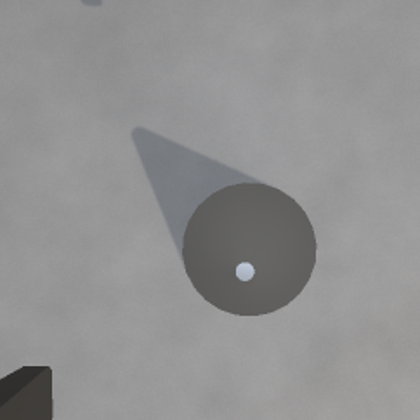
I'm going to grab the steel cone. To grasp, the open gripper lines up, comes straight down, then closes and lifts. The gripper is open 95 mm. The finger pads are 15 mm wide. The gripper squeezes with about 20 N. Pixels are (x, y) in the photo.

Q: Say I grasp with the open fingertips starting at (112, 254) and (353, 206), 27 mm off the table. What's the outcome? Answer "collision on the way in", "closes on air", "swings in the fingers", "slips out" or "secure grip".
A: slips out
